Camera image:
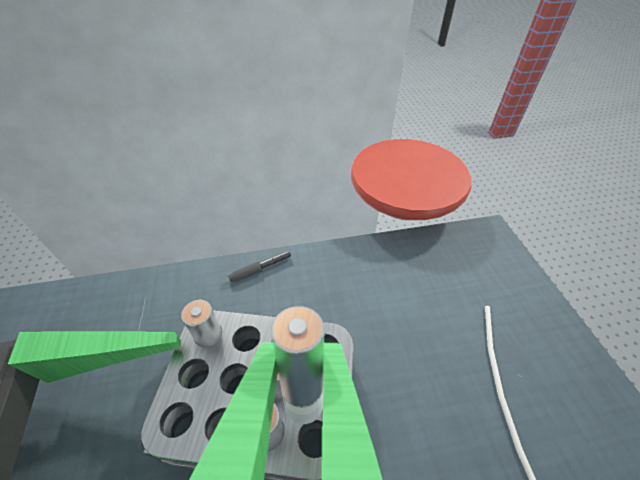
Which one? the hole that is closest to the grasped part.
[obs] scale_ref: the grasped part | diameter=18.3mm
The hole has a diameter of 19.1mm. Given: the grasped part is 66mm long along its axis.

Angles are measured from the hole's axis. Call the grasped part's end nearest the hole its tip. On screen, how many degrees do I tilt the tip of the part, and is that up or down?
5°, up
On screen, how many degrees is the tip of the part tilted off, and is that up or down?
5°, down
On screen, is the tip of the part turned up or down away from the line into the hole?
down
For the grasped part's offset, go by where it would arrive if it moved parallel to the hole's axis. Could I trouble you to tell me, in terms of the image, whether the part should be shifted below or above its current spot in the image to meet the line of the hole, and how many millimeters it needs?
Below, 5.5 mm
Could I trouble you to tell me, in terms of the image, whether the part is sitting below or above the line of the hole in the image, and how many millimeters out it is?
Above, 5.5 mm
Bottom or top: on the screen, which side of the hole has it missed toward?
top
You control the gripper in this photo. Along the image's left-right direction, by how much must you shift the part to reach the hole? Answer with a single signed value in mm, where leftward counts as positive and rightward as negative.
-4.3 mm
